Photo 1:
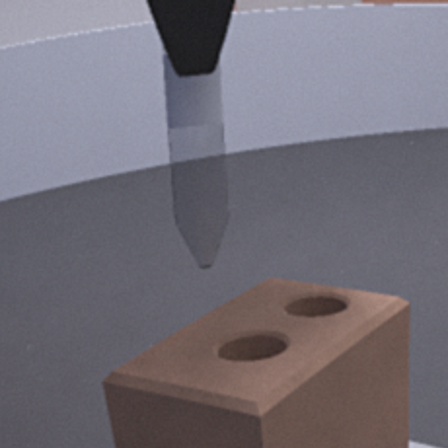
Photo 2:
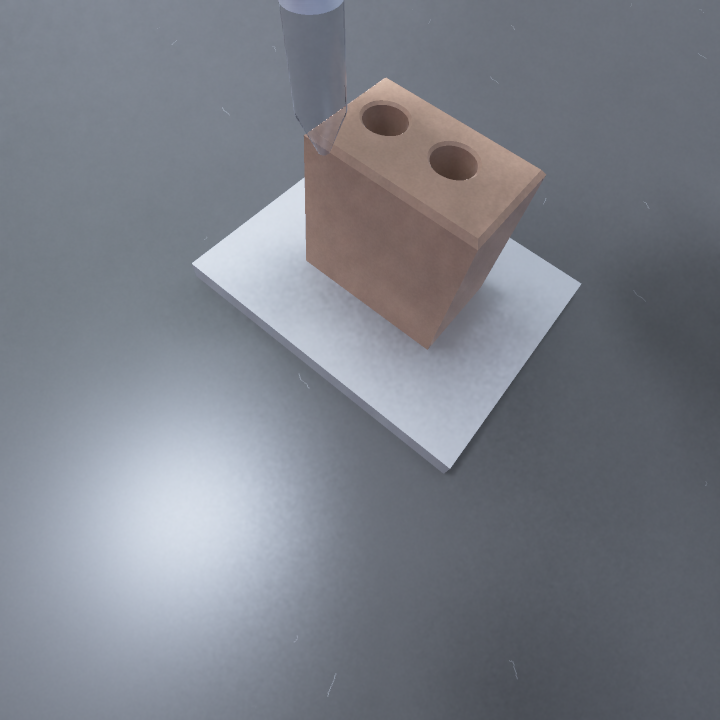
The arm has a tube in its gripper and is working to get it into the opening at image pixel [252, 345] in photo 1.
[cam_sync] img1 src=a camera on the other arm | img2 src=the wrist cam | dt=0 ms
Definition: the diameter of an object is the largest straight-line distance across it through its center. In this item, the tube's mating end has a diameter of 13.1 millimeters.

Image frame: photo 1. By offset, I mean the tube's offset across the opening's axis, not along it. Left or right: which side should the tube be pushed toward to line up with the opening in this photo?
right
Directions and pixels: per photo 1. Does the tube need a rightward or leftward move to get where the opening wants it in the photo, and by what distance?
Rightward, 8.6 mm
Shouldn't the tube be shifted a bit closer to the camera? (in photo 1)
Yes
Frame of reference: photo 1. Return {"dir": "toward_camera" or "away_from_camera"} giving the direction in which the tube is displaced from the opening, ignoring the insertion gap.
{"dir": "away_from_camera"}
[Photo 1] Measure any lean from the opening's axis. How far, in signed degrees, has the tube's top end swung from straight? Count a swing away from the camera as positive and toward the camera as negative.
+5°
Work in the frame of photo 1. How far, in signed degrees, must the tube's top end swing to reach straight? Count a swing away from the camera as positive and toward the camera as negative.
-5°
